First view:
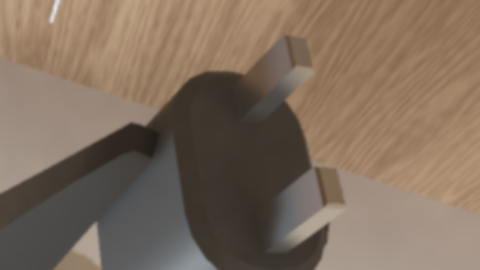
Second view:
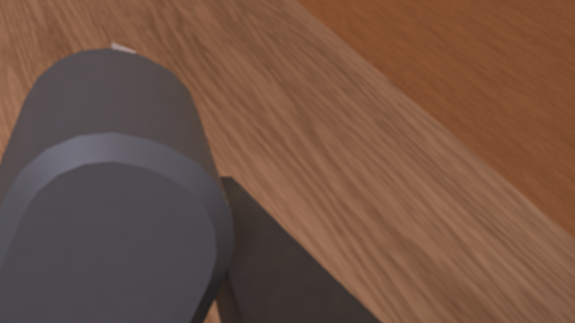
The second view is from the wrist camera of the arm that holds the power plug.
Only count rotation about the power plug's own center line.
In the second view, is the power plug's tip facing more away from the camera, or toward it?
away

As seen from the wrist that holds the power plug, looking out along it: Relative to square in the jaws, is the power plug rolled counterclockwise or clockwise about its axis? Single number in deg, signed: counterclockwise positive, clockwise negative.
-21.2

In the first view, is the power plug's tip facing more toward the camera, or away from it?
toward

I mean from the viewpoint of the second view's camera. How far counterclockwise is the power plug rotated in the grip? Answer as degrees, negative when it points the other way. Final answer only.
-21.2

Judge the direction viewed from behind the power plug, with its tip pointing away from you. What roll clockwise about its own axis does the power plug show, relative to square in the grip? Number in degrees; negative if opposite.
21.2

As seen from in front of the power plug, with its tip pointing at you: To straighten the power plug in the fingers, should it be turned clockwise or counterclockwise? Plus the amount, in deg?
clockwise, 21.2°
